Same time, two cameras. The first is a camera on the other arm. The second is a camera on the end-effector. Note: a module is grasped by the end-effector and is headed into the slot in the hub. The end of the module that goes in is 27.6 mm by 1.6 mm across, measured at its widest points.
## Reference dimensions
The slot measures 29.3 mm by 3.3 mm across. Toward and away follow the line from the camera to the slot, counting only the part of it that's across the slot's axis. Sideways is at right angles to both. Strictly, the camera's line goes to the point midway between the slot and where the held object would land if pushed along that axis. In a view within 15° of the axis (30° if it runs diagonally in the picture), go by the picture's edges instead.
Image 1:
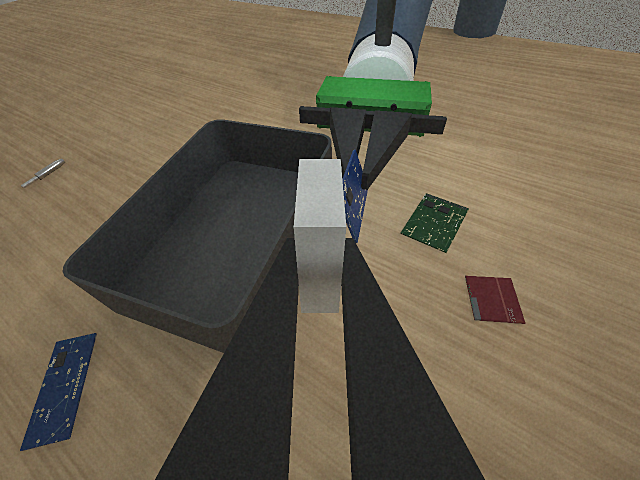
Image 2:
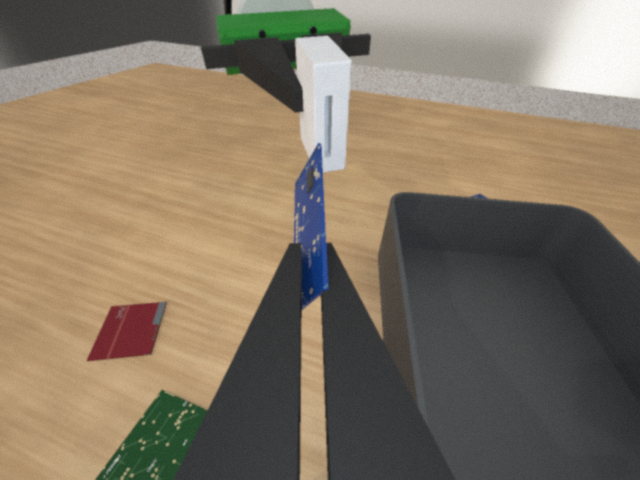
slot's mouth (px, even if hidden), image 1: [323, 211]
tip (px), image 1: [347, 221]
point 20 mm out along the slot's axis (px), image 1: [323, 183]
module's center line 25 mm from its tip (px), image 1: [353, 197]
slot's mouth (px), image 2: [328, 128]
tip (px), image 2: [307, 164]
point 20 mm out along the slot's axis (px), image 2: [340, 151]
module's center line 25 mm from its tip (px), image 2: [307, 207]
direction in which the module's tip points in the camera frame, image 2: [-0.03, -0.85, 0.53]
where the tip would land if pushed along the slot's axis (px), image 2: [304, 157]
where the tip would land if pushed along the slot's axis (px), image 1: [347, 231]
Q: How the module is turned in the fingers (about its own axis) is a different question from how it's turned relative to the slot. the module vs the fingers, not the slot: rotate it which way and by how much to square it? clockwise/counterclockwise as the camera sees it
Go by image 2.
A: counterclockwise, 24°
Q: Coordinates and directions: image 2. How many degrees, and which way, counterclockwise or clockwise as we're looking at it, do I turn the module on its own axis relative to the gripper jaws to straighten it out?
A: 24 degrees counterclockwise
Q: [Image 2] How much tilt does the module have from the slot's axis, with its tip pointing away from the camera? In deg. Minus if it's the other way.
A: -6
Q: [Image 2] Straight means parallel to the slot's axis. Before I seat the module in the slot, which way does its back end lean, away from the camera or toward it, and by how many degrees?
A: Away from the camera, by 6 degrees.
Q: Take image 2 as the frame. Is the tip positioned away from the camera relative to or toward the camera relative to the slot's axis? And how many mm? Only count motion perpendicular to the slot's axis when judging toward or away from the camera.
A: away, 7.4 mm
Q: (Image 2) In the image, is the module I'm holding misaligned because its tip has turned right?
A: Yes
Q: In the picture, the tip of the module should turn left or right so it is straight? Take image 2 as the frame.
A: left
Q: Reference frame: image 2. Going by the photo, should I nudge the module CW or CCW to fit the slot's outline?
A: Nudge it 24° CCW.
